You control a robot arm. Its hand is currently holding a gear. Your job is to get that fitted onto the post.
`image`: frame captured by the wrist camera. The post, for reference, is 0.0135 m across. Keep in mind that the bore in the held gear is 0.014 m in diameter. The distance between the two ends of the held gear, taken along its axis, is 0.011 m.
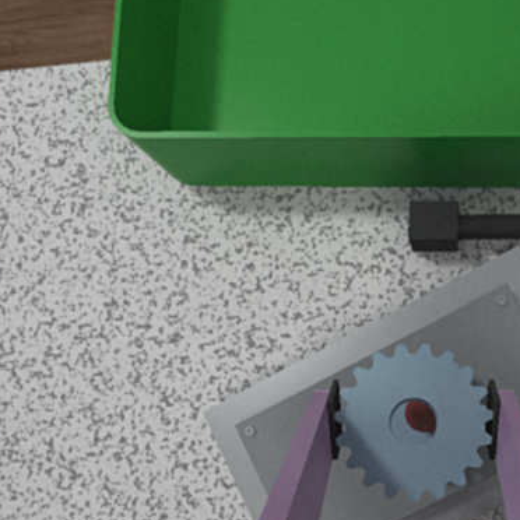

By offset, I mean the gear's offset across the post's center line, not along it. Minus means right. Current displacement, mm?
1.6 mm

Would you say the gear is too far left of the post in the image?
Yes

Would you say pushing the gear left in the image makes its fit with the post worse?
Yes

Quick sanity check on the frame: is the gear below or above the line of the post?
Below

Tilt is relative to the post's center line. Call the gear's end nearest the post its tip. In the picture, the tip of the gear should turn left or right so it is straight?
right

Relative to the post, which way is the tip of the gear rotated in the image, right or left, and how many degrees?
Left, 6 degrees

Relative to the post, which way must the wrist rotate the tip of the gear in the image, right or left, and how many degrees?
Right, 6 degrees
